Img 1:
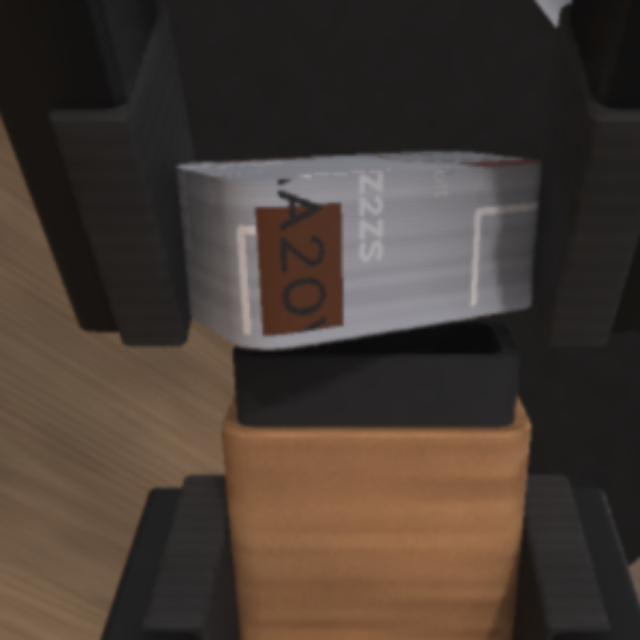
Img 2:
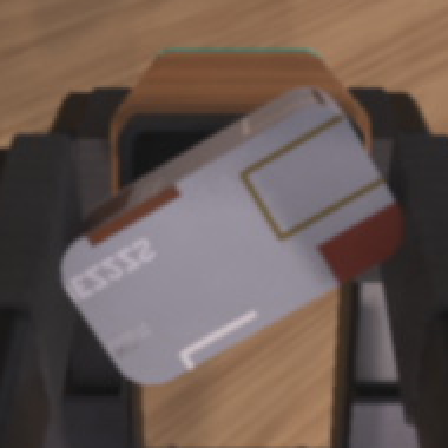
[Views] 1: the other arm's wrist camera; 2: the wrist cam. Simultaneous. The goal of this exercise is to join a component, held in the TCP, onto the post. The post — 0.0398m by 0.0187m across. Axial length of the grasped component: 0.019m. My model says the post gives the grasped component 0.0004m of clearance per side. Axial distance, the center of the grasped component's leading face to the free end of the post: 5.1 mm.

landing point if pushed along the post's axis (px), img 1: (365, 345)
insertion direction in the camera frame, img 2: [0.01, -0.19, 0.98]
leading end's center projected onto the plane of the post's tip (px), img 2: (231, 203)
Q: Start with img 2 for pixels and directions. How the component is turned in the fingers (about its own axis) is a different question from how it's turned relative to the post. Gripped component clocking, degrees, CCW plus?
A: +31°
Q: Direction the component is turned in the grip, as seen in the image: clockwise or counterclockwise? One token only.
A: counterclockwise
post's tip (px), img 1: (376, 337)
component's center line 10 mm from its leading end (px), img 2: (231, 231)
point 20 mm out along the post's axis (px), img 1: (376, 193)
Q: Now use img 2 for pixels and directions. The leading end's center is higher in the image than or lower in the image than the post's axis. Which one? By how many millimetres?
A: 3.8 mm lower
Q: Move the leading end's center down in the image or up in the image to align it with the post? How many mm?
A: 3.8 mm up
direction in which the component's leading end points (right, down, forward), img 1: [0.00, 0.90, 0.43]
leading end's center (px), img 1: (365, 309)
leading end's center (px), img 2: (231, 212)
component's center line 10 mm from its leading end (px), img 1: (364, 235)
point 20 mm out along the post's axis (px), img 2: (242, 215)
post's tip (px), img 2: (241, 181)
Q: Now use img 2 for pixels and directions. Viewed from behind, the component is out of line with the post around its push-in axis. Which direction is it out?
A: Counterclockwise
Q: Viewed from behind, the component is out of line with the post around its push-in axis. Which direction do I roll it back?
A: Clockwise
